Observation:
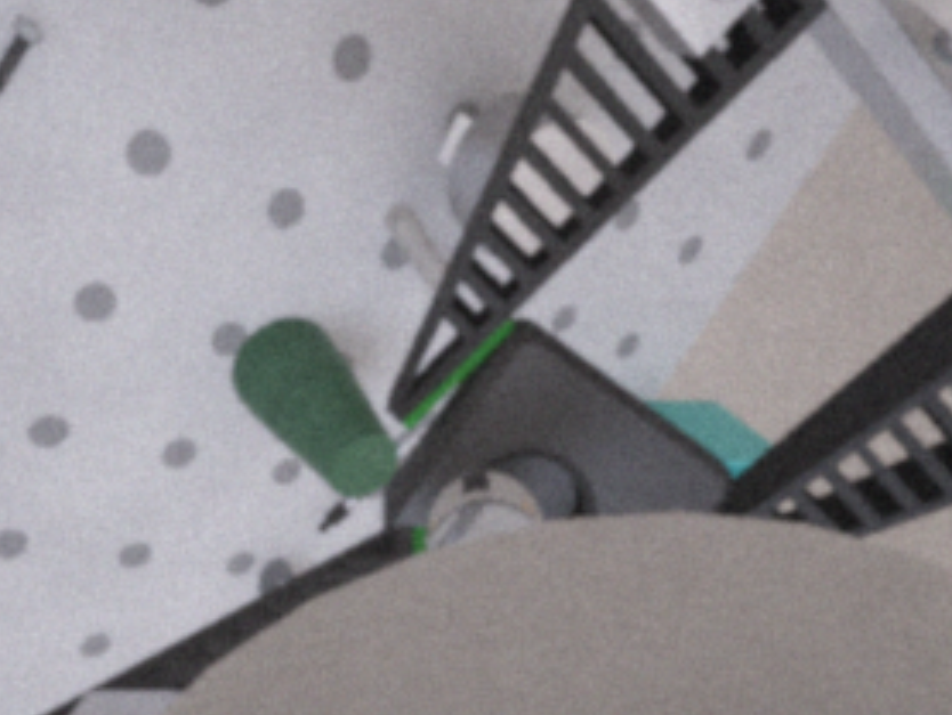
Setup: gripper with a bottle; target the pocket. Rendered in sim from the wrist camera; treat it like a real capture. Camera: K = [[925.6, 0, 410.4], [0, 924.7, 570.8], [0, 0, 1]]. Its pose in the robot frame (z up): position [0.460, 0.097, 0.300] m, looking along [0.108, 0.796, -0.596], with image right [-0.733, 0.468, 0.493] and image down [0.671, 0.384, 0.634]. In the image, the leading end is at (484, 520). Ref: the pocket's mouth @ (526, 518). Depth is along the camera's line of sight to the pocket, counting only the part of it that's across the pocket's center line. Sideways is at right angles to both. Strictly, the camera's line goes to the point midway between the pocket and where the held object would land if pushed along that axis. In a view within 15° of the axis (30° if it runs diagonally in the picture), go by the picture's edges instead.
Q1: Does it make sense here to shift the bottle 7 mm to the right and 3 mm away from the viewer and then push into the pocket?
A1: No. Tilt the bottle's back end 3 degrees to the right and 6 degrees away from the viewer, pivoting on its leading end. Then make that move, and push it straight in.

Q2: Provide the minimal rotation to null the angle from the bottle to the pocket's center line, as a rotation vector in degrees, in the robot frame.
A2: [-7, -1, 0]

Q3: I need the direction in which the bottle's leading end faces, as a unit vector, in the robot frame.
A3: [-0.15, 0.66, -0.74]

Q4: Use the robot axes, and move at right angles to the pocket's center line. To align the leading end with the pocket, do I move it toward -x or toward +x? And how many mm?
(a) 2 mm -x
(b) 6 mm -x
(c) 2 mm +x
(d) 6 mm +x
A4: b

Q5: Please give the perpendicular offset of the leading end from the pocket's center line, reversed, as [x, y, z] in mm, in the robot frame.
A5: [-5.8, 4.0, 3.8]
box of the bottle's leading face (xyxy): [441, 478, 527, 561]
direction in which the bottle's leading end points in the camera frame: [0.05, -0.32, 0.95]
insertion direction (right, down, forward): [-0.03, -0.39, 0.92]
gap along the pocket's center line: 1 mm
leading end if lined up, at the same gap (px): (527, 520)
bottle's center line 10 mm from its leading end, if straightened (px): (490, 540)
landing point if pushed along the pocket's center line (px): (483, 518)
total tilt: 7 degrees
